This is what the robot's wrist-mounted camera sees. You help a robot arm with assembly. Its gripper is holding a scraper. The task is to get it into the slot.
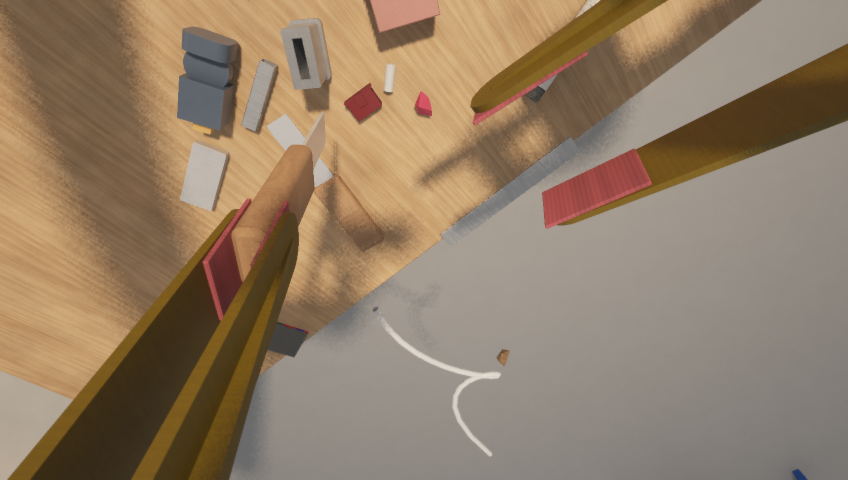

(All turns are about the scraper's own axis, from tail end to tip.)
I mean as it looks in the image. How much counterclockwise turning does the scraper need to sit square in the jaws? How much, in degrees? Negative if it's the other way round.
0
